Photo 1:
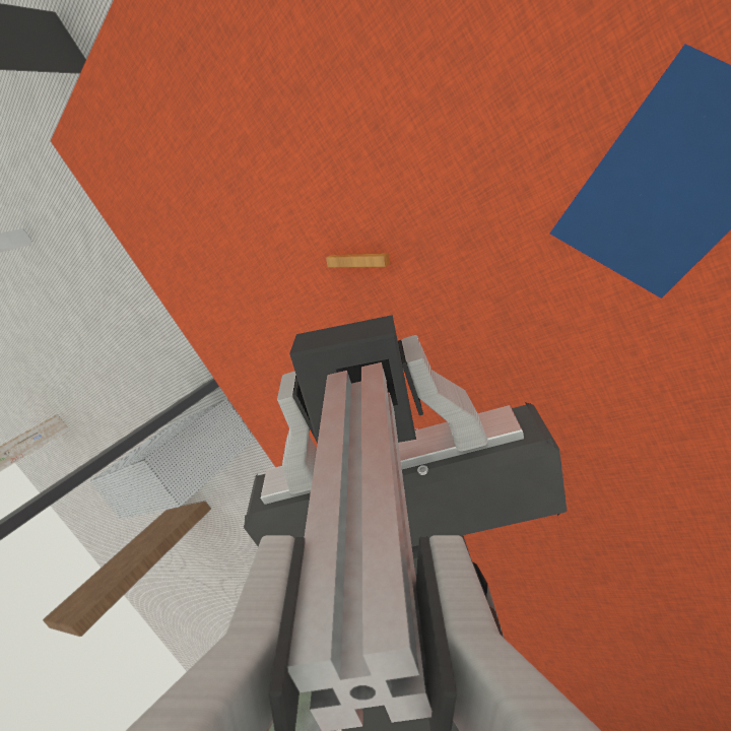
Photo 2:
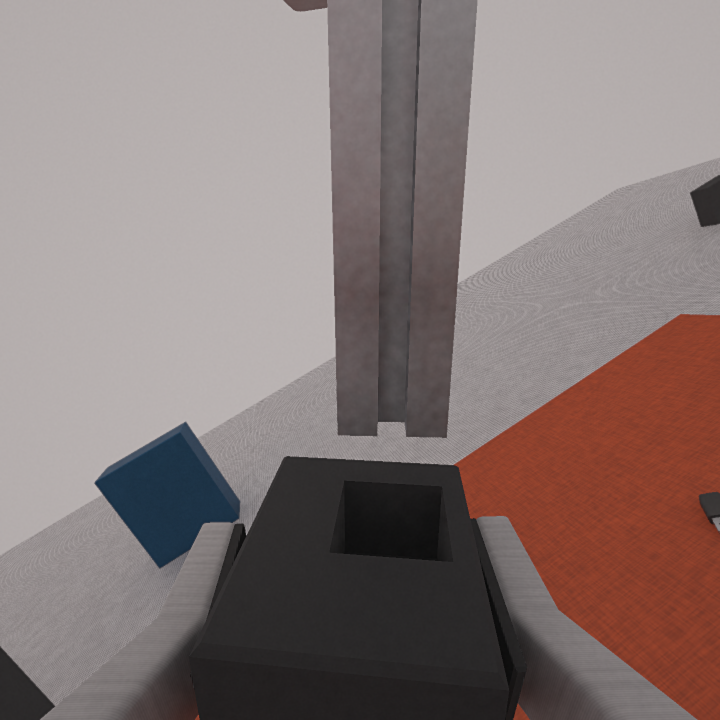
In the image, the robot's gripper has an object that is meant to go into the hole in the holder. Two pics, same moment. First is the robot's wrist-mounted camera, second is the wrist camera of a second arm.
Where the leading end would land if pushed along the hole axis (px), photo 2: (388, 489)
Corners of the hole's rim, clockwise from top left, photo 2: (344, 480), (442, 486), (453, 562), (329, 552)
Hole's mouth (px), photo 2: (391, 515)

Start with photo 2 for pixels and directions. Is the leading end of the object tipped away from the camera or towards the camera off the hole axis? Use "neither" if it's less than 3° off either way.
neither
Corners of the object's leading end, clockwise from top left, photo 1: (327, 374), (381, 362), (393, 408), (342, 420)
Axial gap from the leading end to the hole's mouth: 18.8 mm
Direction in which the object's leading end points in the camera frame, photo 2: [0.01, 0.94, 0.33]

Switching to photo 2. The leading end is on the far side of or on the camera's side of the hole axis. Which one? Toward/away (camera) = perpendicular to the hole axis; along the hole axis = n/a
Far side

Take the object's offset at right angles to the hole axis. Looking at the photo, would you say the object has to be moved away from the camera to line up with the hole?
No

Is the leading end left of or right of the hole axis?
Left

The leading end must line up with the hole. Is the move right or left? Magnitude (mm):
Right, 0.8 mm
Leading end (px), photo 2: (390, 411)
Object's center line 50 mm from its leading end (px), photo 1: (361, 487)
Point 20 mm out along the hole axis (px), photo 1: (368, 413)

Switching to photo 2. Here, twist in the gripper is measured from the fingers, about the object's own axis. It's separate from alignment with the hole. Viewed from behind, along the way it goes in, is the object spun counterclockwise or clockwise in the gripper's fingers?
counterclockwise
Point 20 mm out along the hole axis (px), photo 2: (394, 426)

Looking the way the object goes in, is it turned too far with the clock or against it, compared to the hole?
Against it
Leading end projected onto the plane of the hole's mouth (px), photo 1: (361, 369)
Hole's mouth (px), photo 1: (367, 387)
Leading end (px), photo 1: (361, 392)

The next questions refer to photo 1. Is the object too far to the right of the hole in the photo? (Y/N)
N

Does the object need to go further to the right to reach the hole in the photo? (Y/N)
Y

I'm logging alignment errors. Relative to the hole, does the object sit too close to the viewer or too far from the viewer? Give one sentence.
It sits too close to the viewer.

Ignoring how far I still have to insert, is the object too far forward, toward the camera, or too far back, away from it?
It's too far forward.

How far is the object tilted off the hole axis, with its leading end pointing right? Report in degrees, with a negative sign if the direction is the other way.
0
